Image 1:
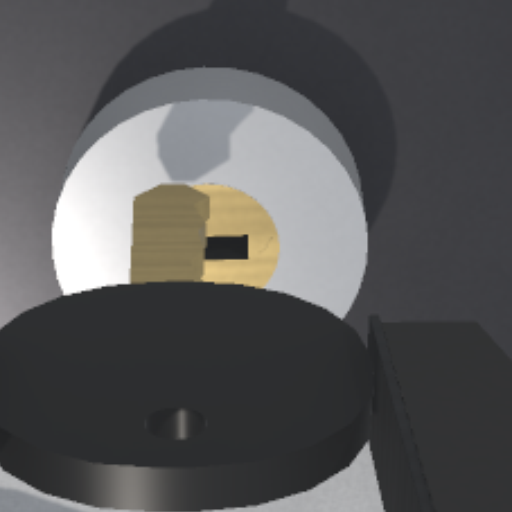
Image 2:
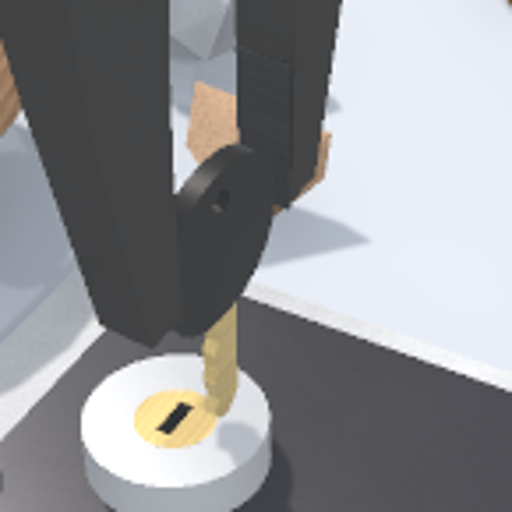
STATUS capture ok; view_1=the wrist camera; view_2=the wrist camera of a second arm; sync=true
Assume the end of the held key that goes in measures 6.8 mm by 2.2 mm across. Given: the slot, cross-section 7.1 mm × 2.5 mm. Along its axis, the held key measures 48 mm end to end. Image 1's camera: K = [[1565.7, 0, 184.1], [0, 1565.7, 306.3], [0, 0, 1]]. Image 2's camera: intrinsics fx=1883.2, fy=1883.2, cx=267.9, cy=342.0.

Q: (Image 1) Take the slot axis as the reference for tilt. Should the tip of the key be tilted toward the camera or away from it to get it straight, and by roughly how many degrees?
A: Toward the camera, 2.9°
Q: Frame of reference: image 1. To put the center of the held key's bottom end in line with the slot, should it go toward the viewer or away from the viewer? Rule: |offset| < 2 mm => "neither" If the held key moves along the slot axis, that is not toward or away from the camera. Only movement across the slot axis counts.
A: away
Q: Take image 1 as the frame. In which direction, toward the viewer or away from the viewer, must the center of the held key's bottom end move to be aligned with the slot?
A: away
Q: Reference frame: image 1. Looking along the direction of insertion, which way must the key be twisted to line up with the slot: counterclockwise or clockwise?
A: counterclockwise
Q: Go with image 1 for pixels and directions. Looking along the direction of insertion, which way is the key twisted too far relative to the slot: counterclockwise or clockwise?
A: clockwise
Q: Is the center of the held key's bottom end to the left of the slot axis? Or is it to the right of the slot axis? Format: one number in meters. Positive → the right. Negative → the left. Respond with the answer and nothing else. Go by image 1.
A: -0.0036
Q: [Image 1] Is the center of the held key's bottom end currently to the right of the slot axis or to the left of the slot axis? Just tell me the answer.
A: left
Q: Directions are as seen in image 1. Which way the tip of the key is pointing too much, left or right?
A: It points too much to the left.
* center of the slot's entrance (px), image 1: (209, 248)
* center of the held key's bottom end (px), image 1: (173, 195)
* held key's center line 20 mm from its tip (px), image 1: (174, 291)
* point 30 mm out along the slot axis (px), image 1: (200, 426)
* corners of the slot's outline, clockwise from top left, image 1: (169, 237), (247, 234), (248, 258), (171, 261)
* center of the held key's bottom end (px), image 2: (220, 411)
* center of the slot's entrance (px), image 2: (175, 418)
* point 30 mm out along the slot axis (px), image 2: (163, 267)
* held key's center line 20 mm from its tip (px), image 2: (216, 317)
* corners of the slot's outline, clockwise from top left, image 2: (180, 401), (194, 406), (169, 435), (156, 430)
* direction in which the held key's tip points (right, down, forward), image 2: [0.01, 0.70, 0.72]
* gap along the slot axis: 0.0021 m
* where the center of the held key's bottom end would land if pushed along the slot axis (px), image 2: (220, 420)
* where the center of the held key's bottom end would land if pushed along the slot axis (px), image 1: (174, 185)
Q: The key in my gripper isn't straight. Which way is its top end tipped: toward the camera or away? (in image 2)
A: Toward the camera.
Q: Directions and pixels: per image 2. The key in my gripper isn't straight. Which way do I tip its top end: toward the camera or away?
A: Away from the camera.
